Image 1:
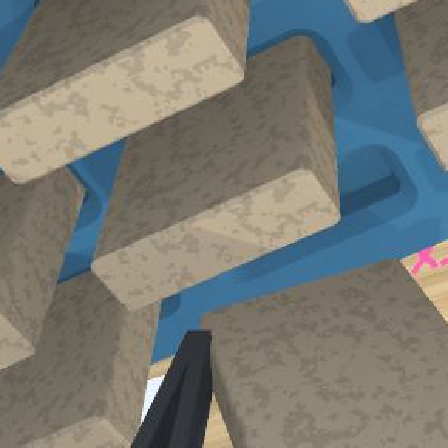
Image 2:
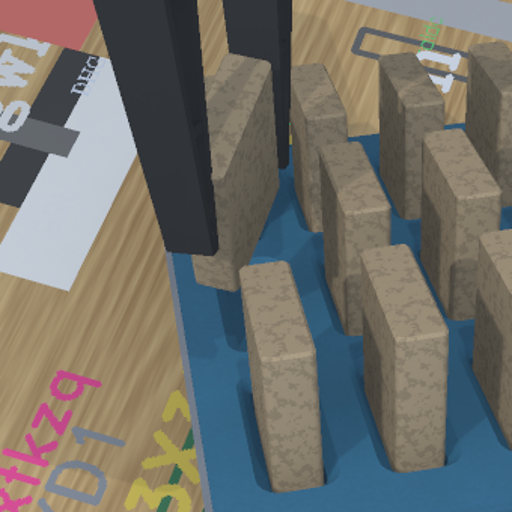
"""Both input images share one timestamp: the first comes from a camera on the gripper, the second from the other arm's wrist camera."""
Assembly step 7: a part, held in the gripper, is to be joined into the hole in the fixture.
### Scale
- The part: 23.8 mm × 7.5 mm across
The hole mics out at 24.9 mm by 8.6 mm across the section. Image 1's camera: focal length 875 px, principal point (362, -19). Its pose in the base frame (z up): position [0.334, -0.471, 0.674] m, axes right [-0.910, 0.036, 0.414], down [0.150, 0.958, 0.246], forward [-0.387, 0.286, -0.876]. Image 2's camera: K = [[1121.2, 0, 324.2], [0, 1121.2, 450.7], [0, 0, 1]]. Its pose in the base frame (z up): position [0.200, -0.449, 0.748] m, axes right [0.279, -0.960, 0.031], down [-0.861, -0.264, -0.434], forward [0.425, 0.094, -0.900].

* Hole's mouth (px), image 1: (303, 215)
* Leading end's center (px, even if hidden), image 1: (303, 308)
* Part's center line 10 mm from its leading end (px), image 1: (337, 368)
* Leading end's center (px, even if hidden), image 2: (238, 233)
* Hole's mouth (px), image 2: (254, 301)
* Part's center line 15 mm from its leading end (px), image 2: (231, 172)
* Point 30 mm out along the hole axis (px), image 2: (238, 141)
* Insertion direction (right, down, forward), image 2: [0.04, 0.75, 0.66]
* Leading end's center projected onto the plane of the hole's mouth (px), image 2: (246, 300)
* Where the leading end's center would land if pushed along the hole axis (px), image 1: (302, 225)
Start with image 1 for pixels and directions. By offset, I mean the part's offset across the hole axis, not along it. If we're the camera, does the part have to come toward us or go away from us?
toward us
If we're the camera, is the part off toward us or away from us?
away from us
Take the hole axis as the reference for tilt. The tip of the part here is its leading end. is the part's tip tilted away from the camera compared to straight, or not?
yes
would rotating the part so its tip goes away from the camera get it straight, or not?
no
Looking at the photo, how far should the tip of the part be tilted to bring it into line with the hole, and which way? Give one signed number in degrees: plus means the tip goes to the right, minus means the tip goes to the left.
20°
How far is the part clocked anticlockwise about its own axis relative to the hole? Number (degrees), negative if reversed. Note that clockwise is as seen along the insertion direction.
-27
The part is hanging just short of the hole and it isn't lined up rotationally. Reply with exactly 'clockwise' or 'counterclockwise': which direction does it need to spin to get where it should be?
counterclockwise
